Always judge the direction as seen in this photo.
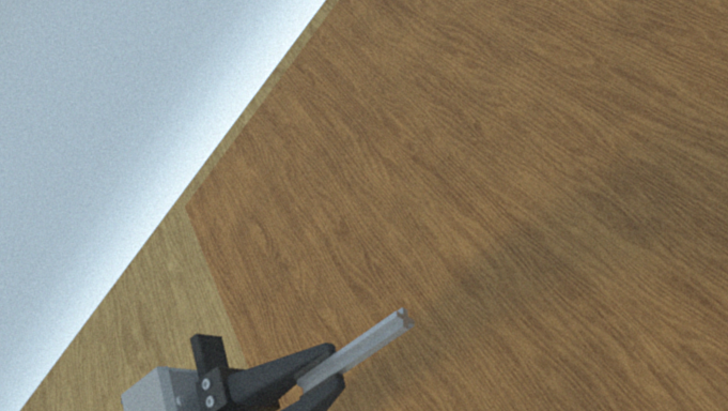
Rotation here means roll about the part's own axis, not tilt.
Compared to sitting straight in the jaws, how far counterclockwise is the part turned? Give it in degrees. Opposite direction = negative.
-20

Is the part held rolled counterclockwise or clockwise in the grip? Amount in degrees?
clockwise, 20 degrees
